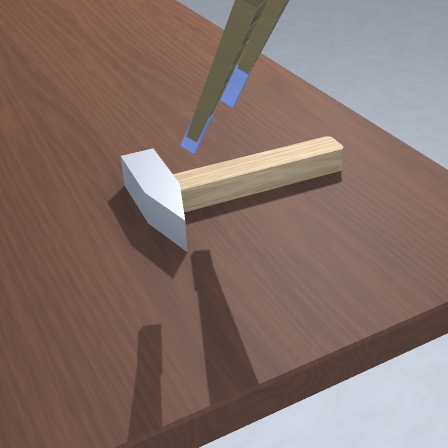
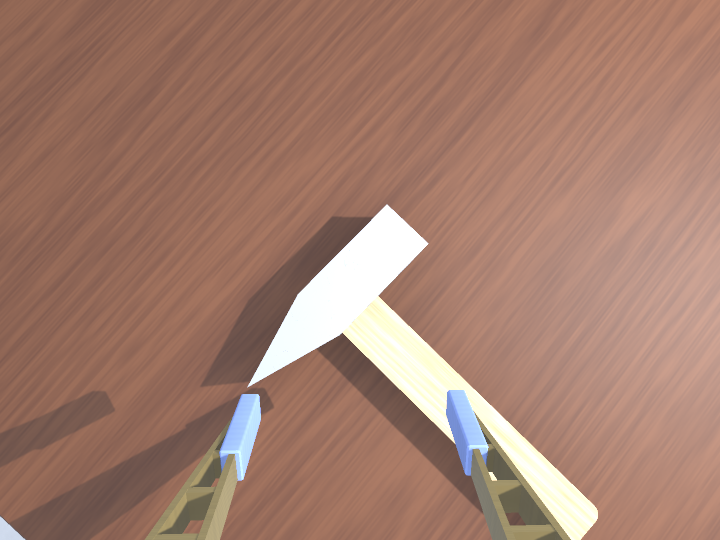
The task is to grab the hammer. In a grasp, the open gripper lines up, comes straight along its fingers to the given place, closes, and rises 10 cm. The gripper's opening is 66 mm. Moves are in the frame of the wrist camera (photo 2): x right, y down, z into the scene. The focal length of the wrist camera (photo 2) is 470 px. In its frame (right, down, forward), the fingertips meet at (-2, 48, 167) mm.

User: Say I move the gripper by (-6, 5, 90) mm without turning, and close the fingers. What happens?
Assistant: A finger hits the hammer on the way in.
